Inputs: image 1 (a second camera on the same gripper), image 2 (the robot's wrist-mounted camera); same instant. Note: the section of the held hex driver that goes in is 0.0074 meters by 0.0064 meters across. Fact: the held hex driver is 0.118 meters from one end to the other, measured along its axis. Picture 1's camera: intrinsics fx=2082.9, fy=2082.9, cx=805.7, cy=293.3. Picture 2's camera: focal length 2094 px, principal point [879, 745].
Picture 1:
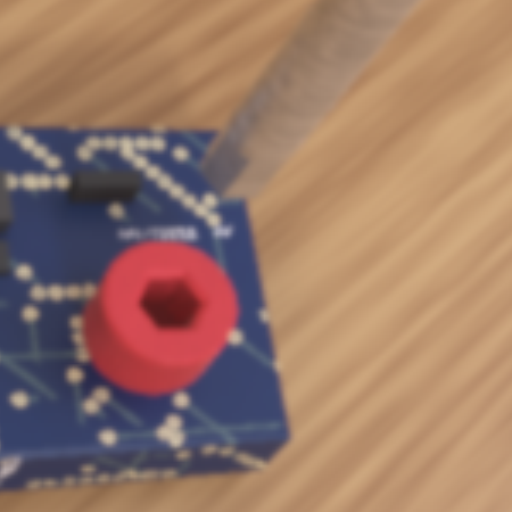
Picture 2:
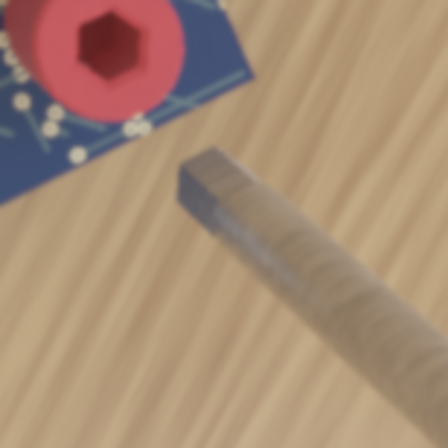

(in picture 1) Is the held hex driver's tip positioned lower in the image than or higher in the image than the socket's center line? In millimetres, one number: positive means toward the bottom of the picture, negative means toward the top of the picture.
+2.0
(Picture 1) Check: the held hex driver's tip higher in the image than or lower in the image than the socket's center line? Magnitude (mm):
2.0 mm lower
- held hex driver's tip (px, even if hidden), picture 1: [232, 172]
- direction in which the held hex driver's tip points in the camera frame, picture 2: [-0.60, -0.52, 0.61]
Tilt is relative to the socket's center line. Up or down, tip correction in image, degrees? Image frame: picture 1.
Down 2°
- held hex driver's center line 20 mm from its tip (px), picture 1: [298, 87]
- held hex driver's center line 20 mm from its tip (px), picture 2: [298, 262]
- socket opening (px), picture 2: [110, 48]
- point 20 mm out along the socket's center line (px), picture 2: [181, 104]
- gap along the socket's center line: 35.6 mm
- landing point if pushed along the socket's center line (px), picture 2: [79, 72]
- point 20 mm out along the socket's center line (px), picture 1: [223, 228]
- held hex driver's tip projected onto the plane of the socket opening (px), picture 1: [137, 308]
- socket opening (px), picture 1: [171, 300]
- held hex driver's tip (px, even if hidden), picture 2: [208, 181]
